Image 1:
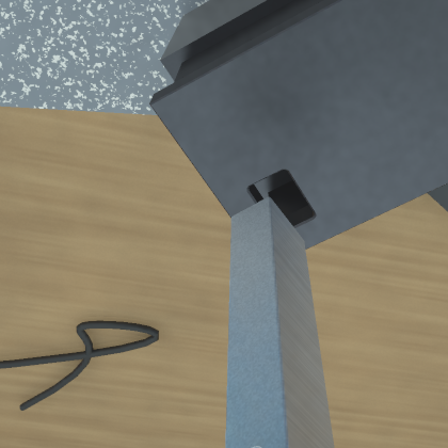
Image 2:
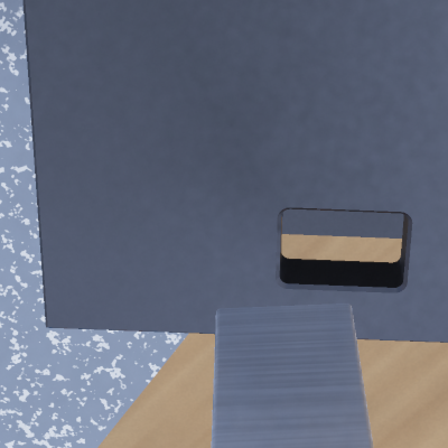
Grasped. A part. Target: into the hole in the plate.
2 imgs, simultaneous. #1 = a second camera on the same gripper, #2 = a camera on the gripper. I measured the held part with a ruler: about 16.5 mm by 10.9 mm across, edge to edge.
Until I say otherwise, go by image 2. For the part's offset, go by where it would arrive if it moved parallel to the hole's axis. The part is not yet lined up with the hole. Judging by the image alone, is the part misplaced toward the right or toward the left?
Toward the left

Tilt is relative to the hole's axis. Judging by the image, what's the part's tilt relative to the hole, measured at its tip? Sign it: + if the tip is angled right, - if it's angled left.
-4°

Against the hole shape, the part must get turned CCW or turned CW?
CW

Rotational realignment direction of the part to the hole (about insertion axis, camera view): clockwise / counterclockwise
clockwise

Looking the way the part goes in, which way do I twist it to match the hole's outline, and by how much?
Clockwise, 3°
